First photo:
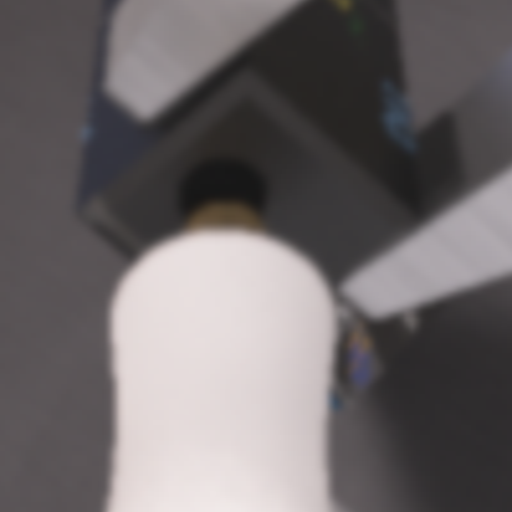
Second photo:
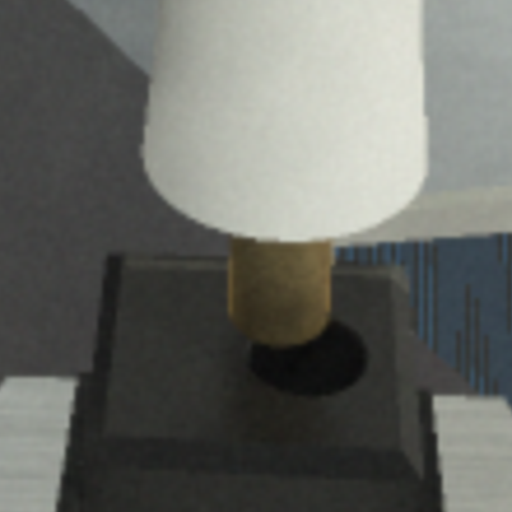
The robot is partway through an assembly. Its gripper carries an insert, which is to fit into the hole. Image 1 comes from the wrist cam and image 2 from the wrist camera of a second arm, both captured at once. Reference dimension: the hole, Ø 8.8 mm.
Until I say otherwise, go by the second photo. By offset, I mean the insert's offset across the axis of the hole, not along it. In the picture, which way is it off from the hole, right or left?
left
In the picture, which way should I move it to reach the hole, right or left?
right
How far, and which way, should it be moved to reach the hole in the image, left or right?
2.3 mm right
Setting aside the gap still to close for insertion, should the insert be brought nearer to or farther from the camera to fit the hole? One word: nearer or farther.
nearer
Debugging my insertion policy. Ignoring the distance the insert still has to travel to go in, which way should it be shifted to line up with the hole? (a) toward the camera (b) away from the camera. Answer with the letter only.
a
